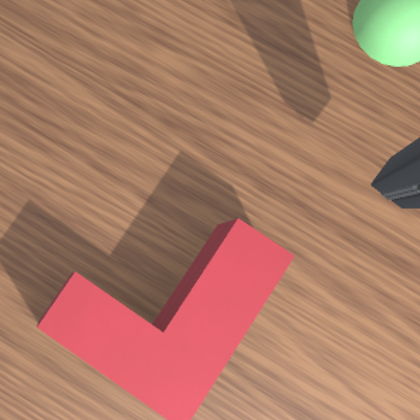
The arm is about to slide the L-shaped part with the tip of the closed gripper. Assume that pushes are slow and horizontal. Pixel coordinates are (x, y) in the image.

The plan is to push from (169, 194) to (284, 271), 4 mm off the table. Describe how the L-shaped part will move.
It slides, and turns clockwise by about 40° (seen from above).
